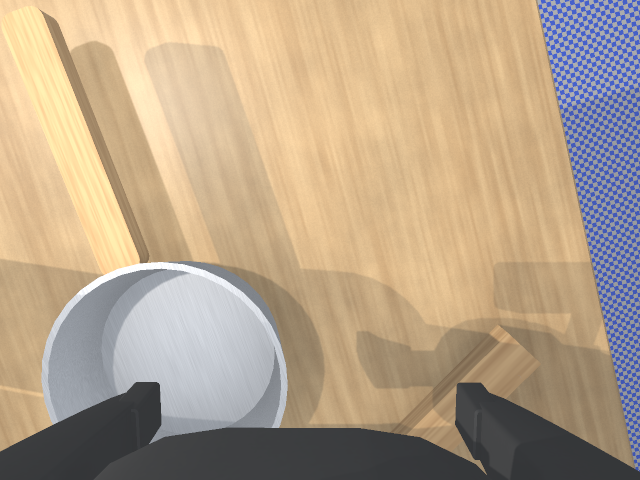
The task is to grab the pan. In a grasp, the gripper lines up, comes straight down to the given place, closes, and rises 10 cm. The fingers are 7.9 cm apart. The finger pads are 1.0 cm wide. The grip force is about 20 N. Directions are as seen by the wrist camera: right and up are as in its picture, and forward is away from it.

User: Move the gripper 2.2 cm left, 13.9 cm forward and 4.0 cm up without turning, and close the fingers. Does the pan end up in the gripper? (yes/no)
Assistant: no

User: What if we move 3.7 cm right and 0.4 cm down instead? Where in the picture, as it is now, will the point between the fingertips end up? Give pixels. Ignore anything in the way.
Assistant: (446, 419)

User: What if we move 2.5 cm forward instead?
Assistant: (310, 377)

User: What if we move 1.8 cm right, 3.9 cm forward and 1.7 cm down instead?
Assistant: (362, 414)

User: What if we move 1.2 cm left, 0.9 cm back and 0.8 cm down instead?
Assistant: (260, 447)

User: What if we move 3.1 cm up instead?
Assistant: (308, 286)

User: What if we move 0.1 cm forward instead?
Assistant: (308, 402)
